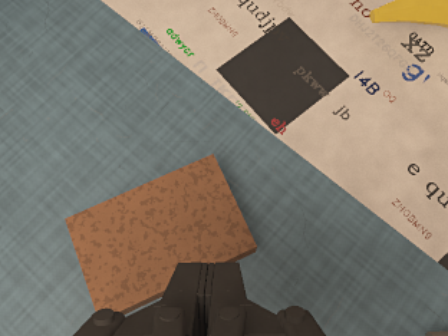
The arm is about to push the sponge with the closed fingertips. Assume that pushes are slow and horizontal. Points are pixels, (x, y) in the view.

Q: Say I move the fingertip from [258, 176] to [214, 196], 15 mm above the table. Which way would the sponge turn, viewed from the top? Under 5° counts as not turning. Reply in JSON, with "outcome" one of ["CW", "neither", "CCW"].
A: {"outcome": "neither"}
